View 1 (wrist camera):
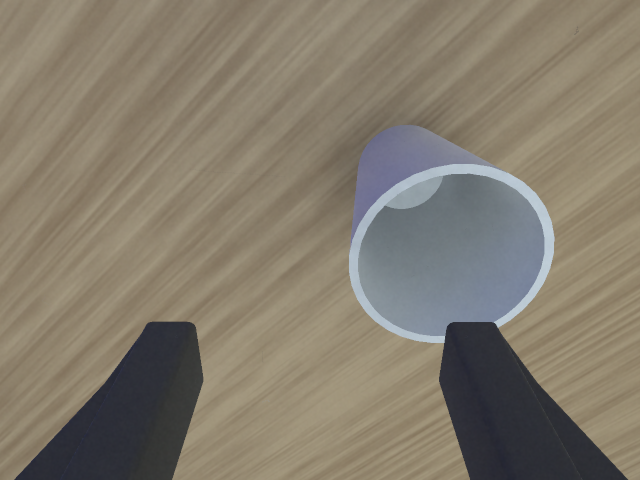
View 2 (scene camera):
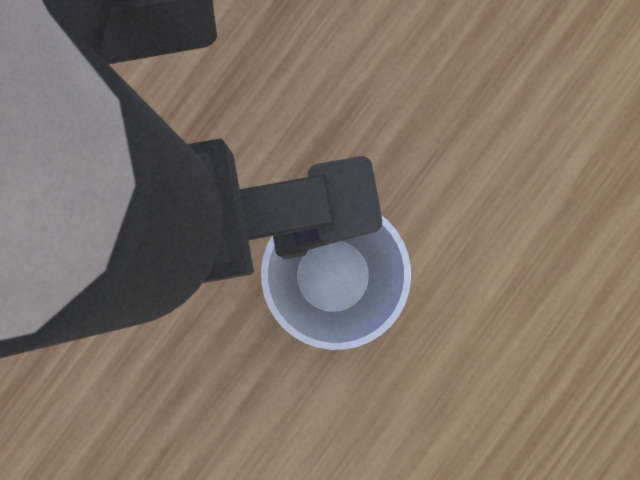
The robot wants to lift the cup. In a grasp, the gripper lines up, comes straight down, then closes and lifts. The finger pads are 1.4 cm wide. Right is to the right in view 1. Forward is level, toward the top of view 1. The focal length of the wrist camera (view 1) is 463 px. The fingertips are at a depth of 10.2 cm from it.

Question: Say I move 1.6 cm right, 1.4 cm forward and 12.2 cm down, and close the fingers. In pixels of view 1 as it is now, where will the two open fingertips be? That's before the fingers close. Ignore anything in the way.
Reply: (297, 145) and (417, 145)

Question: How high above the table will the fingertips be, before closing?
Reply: 6.5 cm

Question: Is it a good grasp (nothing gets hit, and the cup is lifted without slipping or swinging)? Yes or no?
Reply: No

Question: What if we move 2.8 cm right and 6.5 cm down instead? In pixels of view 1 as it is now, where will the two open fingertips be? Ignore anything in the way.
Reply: (324, 228) and (478, 228)

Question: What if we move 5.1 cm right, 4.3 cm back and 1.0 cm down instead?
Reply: (409, 450) and (598, 450)
